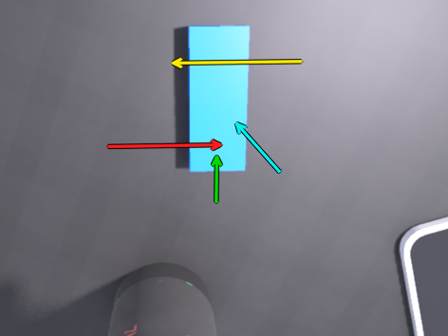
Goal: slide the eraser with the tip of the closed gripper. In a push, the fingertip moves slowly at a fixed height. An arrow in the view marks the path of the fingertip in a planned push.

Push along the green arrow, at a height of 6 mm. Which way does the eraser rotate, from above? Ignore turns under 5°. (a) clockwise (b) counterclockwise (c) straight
c
